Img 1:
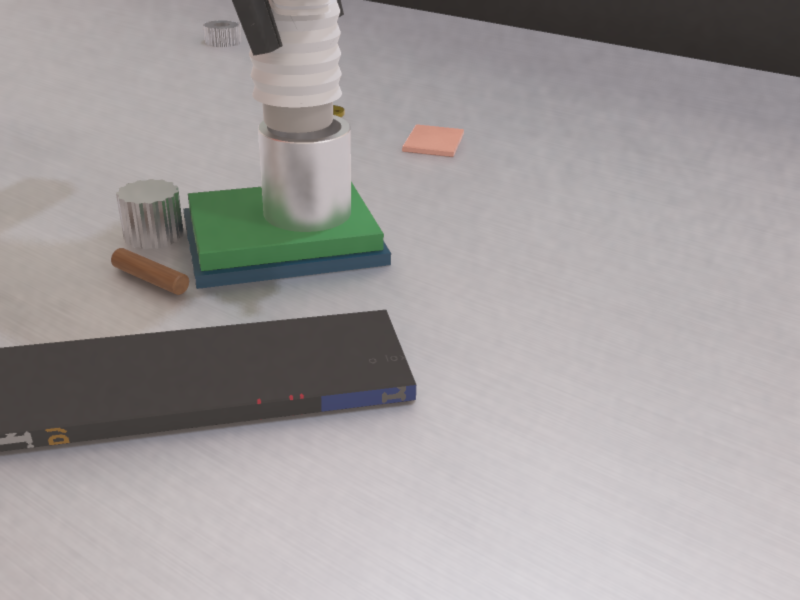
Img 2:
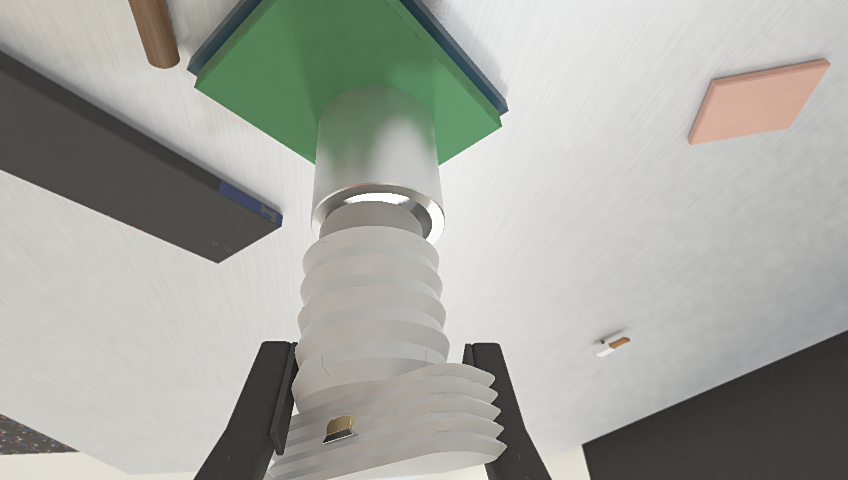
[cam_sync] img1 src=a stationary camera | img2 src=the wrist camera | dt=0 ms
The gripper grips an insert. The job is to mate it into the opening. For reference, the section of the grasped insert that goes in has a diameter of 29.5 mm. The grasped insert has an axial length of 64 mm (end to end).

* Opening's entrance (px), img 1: [304, 126]
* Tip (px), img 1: [298, 121]
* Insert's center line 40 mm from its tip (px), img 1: [293, 24]
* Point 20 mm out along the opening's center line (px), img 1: [302, 80]
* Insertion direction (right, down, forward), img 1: [-0.03, 0.85, 0.52]
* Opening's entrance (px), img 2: [378, 227]
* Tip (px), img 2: [371, 231]
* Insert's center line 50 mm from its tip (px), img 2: [375, 408]
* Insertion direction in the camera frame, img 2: [-0.07, -0.82, 0.56]
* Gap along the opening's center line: 2 mm
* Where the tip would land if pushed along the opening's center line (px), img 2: [371, 225]
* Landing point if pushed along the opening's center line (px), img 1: [298, 127]

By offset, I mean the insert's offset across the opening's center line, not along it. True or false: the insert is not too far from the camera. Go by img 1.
True

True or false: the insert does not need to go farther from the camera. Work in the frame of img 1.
False

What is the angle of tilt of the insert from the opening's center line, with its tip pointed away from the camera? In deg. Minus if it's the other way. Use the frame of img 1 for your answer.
-1

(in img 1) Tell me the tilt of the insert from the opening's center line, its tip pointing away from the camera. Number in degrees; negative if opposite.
-1

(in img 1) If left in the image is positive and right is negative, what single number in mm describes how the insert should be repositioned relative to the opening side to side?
-2 mm

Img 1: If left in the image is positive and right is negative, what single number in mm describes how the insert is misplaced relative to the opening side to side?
+2 mm

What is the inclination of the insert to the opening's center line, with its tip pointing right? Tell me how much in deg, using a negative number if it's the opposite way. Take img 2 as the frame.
0
